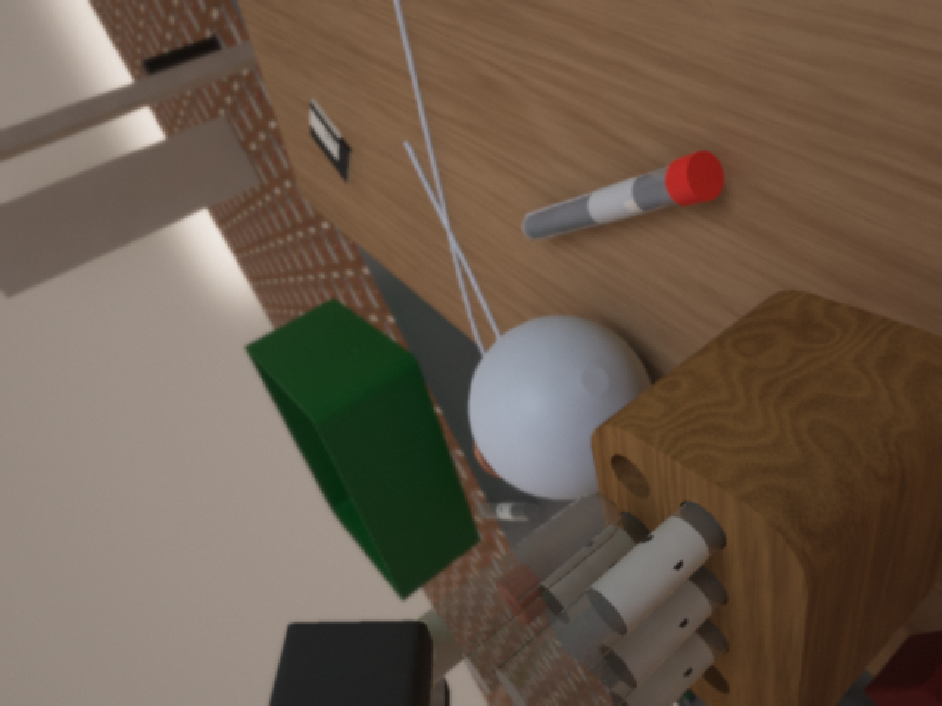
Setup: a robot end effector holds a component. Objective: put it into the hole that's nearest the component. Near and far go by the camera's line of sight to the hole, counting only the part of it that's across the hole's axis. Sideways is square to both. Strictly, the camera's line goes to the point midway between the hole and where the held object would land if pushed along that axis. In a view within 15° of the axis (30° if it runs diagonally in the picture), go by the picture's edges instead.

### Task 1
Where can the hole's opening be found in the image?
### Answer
[629, 476]

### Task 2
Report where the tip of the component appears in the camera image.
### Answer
[611, 504]

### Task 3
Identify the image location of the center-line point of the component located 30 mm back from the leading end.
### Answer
[486, 603]

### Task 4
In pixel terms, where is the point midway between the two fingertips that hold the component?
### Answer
[376, 662]

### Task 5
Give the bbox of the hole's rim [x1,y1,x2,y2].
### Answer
[610, 454, 649, 498]

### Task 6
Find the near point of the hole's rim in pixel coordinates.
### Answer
[638, 468]

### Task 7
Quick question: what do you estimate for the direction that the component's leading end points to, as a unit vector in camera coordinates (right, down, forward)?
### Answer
[0.77, -0.41, 0.49]

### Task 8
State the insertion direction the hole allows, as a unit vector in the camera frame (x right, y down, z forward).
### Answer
[0.78, -0.50, 0.37]

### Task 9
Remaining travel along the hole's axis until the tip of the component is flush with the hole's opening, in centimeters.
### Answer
0.76 cm

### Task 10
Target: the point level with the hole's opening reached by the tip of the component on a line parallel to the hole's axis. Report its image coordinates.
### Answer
[640, 481]

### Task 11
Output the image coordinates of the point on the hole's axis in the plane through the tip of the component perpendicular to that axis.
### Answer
[601, 499]

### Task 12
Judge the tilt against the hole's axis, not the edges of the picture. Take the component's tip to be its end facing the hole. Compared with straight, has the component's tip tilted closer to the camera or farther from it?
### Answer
Farther from the camera.

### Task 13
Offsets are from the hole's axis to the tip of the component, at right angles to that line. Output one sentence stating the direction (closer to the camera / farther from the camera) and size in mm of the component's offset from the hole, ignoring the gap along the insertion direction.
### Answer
The component is 1.9 mm closer to the camera.

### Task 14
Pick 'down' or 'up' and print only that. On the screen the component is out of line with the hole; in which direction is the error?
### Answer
down

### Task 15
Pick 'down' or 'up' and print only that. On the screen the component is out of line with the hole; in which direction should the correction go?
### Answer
up
